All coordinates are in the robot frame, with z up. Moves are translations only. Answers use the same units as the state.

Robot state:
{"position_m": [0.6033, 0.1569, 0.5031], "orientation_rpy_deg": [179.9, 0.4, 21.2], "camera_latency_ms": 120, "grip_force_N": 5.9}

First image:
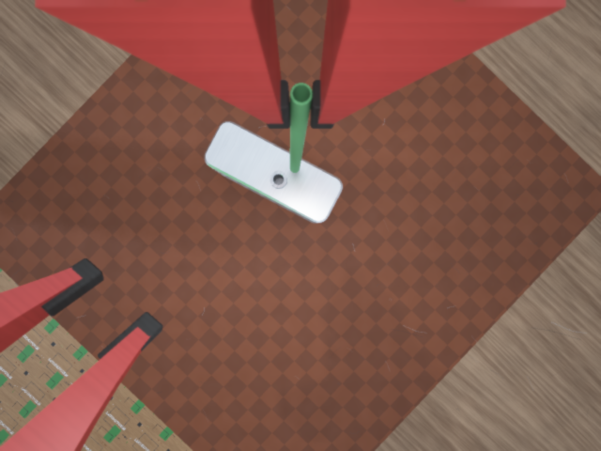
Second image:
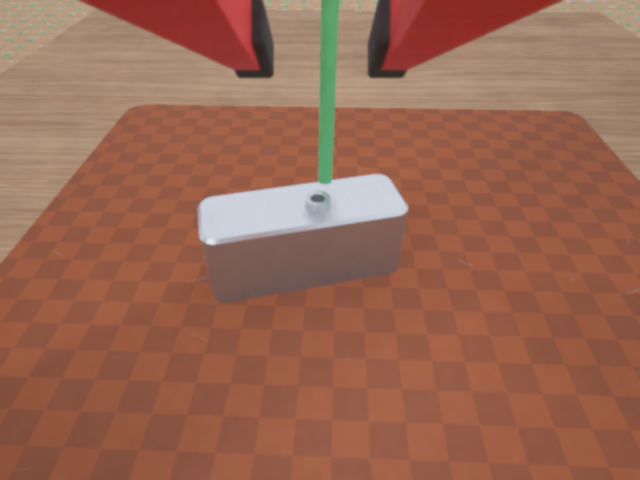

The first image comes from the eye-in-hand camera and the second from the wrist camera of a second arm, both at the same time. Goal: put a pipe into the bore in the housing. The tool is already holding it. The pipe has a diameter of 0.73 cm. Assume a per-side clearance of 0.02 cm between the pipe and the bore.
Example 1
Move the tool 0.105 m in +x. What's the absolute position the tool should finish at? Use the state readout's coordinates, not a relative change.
[0.7083, 0.1569, 0.5031]
